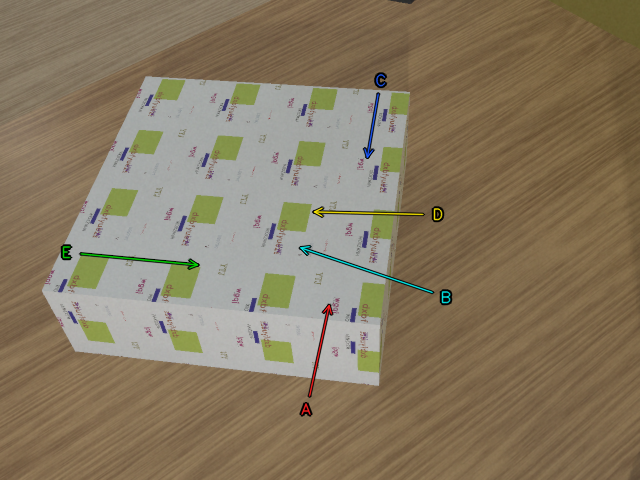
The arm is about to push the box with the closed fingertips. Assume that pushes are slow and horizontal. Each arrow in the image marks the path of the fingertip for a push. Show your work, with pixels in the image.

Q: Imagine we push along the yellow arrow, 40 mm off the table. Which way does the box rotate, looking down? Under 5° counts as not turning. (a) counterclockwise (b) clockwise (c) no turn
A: Center of mass: [250, 215]
Path: [423, 214] to [314, 211]
Looking along the push, its line passes 3 mm left of the center of mass.
That leaves almost no lever to turn it.
Answer: c
